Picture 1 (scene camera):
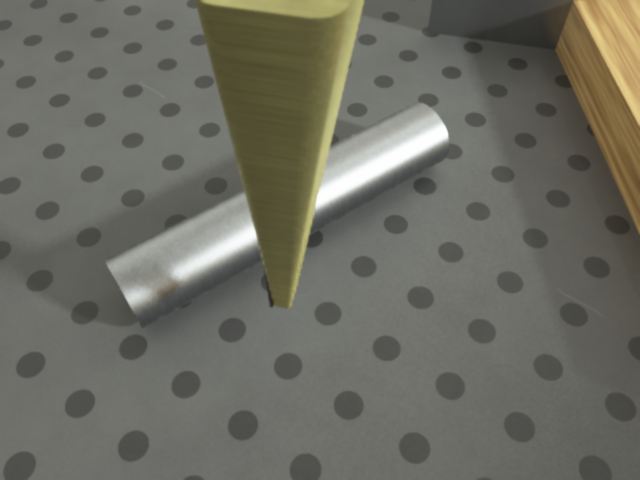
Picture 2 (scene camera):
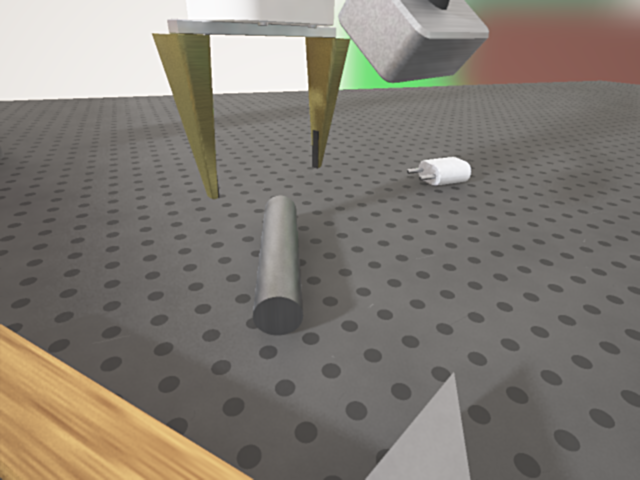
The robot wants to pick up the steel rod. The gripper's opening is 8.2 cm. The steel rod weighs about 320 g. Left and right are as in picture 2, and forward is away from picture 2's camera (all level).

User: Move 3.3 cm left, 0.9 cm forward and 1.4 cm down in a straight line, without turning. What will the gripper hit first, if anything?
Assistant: Nothing
